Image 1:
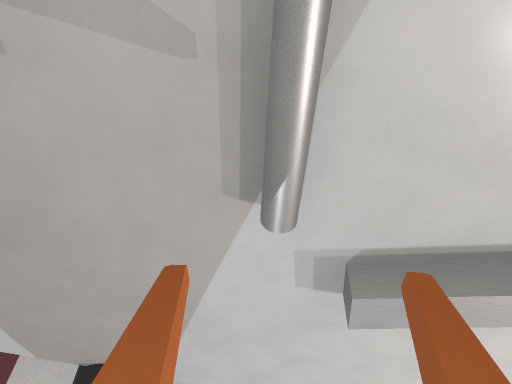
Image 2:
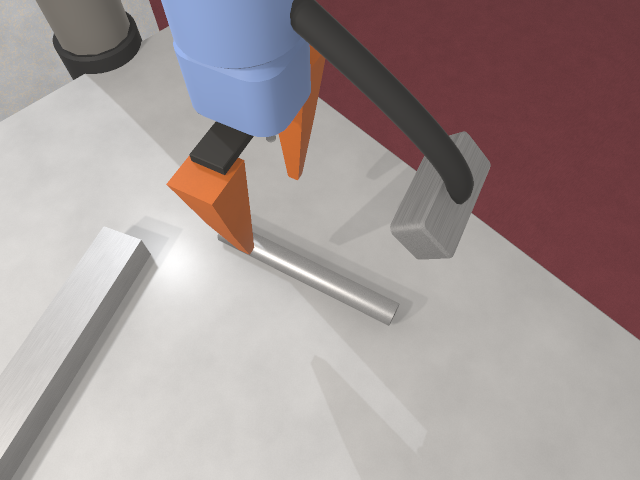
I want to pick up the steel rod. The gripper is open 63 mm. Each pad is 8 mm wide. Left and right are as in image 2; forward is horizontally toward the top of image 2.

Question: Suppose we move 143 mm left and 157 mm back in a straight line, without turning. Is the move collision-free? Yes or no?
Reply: Yes
